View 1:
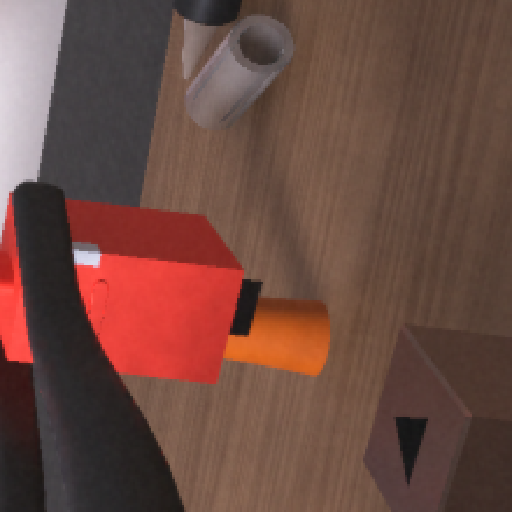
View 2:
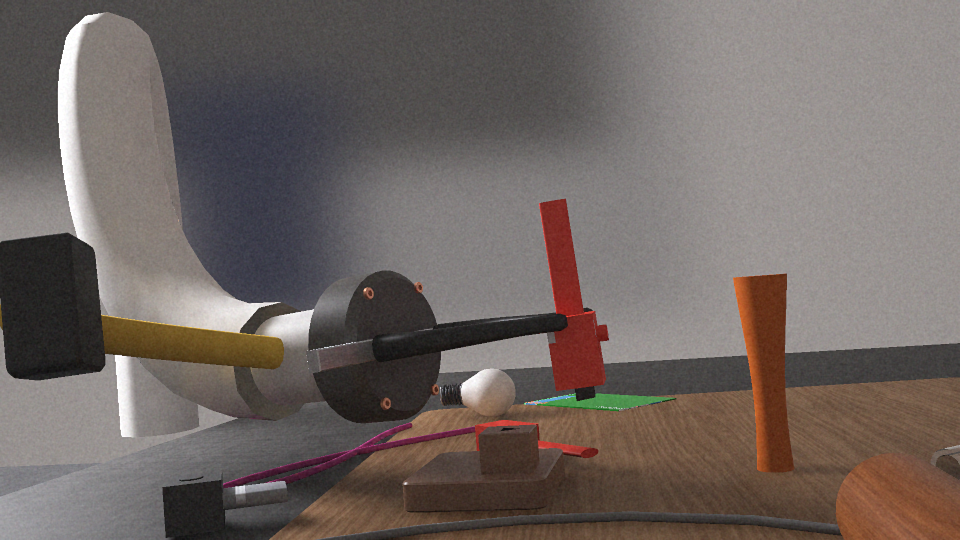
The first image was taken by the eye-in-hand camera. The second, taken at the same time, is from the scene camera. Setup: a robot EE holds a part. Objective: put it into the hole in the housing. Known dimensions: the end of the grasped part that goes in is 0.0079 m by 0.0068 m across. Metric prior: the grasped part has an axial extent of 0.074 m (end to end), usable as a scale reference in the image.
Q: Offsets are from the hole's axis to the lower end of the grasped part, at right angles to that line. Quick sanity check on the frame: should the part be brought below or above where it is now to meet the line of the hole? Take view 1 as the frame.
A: Below
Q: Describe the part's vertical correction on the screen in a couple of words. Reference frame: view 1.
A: Move it down
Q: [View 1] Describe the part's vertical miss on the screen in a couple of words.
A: Too far up
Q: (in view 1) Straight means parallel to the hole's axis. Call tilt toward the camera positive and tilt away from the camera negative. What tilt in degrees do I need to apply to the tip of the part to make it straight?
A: +4°
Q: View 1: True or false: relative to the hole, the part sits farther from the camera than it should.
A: True
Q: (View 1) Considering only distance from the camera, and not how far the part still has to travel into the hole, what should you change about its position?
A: Move it closer to the camera
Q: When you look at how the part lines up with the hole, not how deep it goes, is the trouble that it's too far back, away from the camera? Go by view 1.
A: Yes
